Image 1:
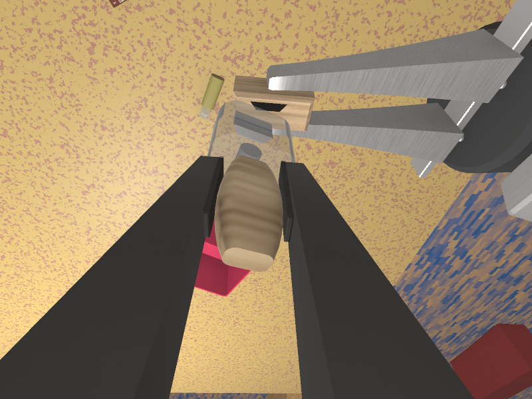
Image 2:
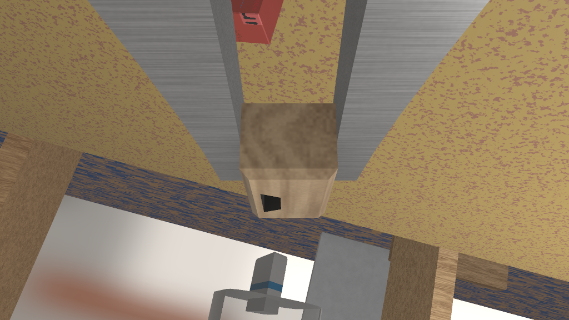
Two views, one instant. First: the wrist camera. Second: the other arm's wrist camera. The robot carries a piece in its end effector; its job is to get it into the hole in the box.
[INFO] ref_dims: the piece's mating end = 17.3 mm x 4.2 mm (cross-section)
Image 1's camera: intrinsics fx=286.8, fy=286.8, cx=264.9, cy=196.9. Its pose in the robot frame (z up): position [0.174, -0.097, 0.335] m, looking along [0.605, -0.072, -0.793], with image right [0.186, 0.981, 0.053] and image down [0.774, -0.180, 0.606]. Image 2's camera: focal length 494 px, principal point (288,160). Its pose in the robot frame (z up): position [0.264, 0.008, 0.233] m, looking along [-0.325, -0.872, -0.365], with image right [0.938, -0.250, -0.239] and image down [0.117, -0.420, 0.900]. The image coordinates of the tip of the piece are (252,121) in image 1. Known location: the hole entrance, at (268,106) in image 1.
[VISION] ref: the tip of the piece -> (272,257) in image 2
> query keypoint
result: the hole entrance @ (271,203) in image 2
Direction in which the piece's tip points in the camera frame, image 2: [0.18, -0.92, 0.34]
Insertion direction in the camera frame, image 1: [0.02, -0.78, 0.63]
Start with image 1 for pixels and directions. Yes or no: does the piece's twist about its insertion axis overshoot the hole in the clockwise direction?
Yes
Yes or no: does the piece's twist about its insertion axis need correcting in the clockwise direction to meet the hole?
No
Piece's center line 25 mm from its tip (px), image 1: (251,150)
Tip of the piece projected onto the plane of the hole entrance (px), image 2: (273,210)
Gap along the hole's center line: 11.6 mm
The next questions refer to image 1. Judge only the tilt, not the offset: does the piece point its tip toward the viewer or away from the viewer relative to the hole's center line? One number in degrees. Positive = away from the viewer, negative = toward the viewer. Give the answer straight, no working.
+10
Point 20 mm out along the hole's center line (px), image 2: (270,290)
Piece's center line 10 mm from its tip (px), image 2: (265,299)
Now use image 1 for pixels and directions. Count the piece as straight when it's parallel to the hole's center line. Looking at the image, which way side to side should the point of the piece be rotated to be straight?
Right
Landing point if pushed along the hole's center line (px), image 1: (253,106)
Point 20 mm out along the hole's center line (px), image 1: (267,133)
